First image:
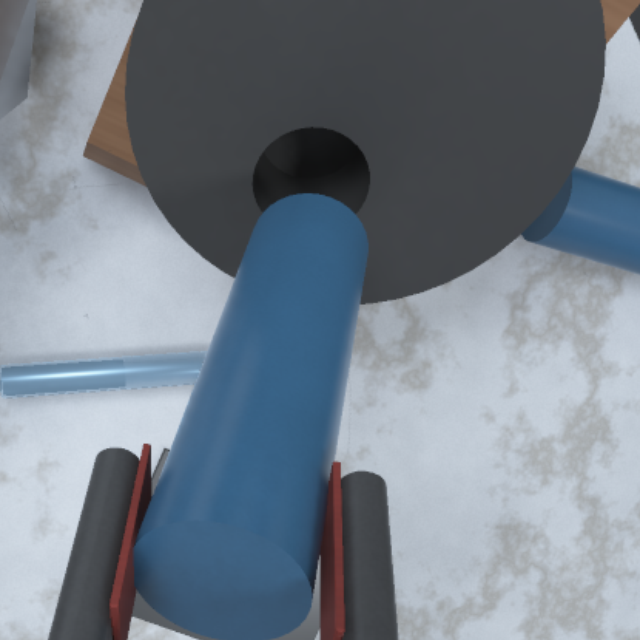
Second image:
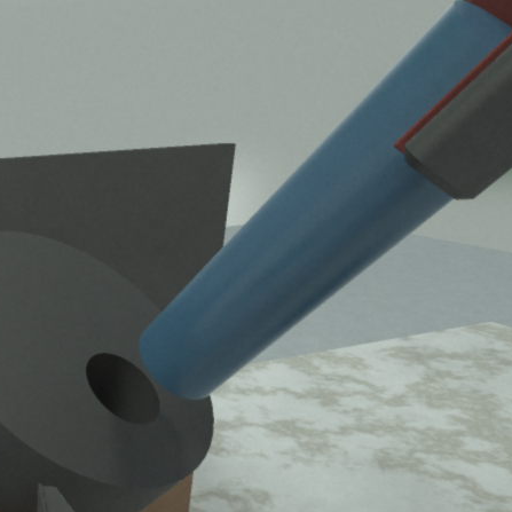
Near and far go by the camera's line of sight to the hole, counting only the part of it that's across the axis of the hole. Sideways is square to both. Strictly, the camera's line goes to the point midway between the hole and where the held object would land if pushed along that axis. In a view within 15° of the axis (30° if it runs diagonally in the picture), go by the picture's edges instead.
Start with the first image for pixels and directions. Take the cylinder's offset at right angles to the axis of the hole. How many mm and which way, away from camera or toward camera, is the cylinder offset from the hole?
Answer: 7 mm away from the camera.
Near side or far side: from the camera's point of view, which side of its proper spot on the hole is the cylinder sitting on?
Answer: Far side
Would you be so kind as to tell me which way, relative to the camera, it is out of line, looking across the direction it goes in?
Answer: Away from the camera
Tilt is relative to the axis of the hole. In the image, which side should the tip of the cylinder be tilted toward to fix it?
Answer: Left
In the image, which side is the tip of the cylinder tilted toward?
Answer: Right
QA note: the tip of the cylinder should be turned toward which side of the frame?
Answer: Left
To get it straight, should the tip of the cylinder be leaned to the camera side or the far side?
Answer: Lean it 3° to the camera side.
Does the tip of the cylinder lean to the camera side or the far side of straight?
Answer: It leans to the far side, by 3°.
